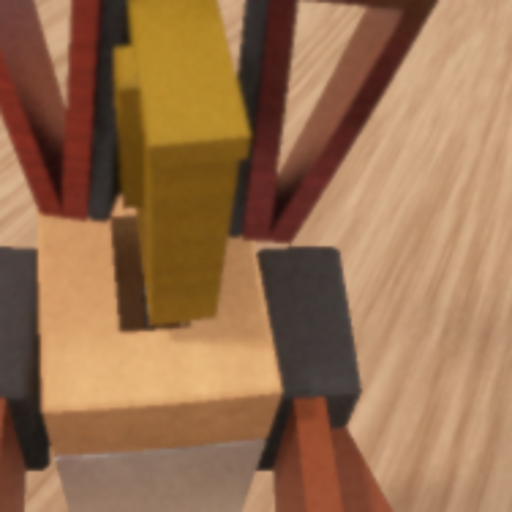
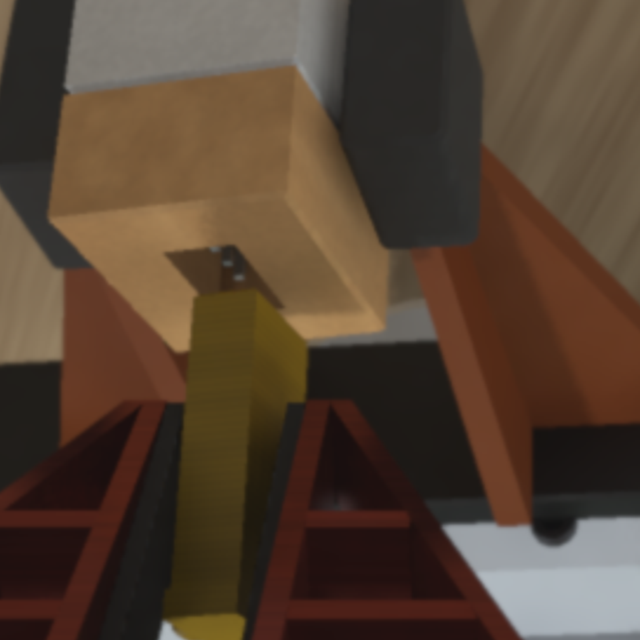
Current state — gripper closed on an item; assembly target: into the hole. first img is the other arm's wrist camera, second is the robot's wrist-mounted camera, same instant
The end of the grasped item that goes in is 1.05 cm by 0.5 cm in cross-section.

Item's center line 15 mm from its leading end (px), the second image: (240, 509)
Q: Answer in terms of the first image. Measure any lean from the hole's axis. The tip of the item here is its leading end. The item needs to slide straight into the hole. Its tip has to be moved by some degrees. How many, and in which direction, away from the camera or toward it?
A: 2.3 degrees, toward the camera.
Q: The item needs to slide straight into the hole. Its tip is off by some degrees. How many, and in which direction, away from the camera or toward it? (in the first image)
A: 2.3 degrees, away from the camera.
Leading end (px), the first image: (174, 263)
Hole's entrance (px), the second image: (225, 281)
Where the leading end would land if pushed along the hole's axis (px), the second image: (254, 285)
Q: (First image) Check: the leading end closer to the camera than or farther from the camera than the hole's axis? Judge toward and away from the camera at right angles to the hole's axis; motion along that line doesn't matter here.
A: Closer
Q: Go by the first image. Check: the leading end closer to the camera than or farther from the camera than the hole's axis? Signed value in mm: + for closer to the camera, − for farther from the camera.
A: 0.9
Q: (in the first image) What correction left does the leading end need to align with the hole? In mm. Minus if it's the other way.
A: 2.0
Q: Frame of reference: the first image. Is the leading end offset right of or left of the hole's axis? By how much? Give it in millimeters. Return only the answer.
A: 2.0 mm right
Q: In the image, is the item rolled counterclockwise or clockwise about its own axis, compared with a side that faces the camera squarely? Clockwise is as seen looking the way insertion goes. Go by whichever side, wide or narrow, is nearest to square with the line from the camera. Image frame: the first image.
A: Counterclockwise
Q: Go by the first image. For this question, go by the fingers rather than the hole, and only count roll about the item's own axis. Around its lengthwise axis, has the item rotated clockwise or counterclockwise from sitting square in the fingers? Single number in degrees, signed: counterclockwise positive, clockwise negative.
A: 14.8
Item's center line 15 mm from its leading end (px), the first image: (179, 152)
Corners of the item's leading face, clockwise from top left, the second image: (193, 293), (257, 286), (307, 339), (247, 345)
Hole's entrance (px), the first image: (149, 270)
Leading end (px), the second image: (252, 316)
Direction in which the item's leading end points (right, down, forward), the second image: [0.00, -0.90, 0.43]
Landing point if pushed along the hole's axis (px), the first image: (173, 280)
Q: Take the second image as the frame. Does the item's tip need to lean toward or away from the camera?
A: It needs to lean away from the camera.
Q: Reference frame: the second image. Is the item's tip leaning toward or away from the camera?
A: It's leaning toward the camera.
